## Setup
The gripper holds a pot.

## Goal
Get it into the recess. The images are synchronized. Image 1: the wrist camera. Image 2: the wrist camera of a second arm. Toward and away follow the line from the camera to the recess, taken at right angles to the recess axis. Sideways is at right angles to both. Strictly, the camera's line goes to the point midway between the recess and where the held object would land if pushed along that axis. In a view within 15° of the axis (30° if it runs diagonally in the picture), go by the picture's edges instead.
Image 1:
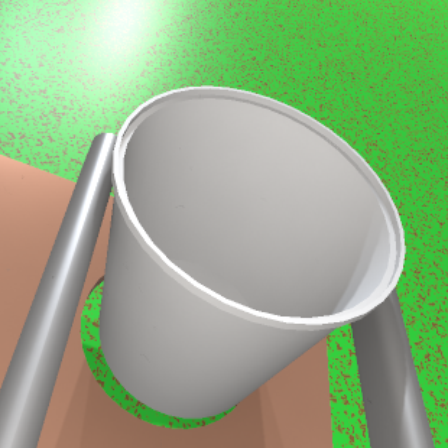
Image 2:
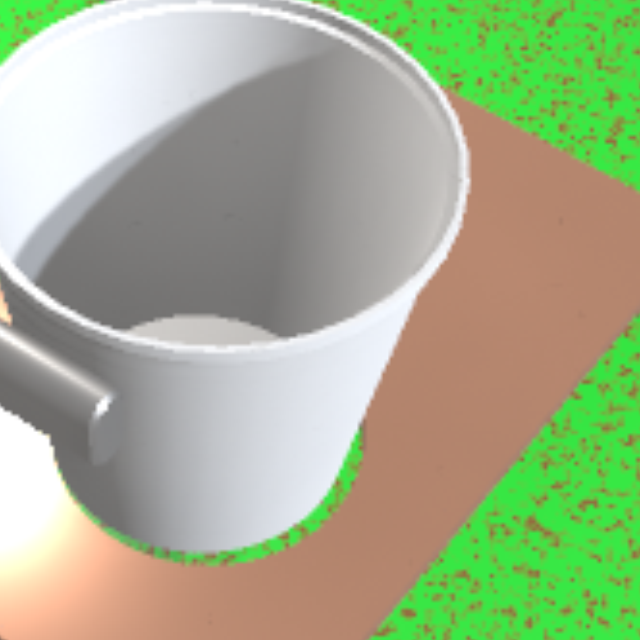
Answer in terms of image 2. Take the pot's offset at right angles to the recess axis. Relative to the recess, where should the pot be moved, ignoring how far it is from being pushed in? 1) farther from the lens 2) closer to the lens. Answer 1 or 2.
1
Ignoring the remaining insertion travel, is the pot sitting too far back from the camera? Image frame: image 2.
No.
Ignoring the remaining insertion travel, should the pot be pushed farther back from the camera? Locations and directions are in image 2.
Yes.
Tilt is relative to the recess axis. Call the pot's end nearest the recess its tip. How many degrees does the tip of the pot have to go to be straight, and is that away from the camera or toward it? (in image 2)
3°, away from the camera
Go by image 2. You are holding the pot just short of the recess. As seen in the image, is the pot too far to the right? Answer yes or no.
No
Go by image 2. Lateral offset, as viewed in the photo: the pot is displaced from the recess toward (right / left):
Left
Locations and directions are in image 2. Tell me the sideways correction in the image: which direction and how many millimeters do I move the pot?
Right, 1.4 mm
